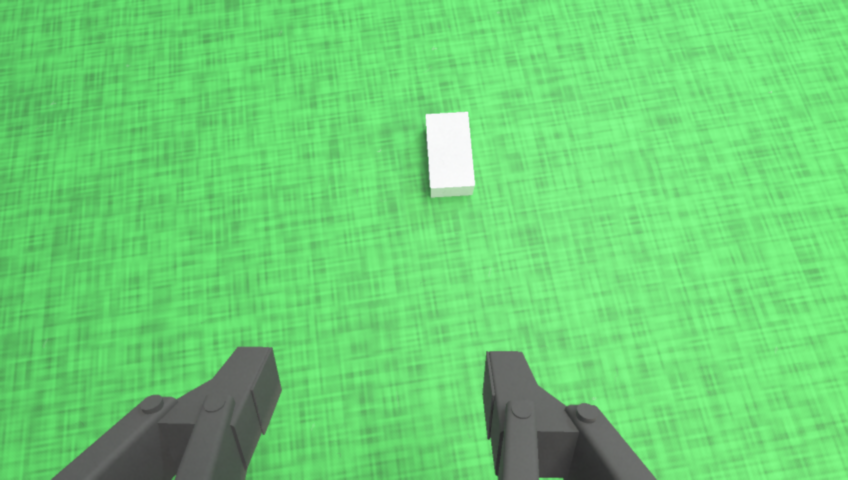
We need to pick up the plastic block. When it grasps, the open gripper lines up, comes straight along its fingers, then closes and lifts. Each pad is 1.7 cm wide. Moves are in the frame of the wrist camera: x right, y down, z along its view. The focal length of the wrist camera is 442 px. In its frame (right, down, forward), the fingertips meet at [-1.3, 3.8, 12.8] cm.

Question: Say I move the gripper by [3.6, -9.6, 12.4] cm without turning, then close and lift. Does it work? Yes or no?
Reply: Yes

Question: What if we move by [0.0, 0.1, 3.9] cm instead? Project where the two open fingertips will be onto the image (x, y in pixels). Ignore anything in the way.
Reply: [311, 342] and [469, 344]

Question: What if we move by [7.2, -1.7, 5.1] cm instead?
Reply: [496, 290] and [645, 292]
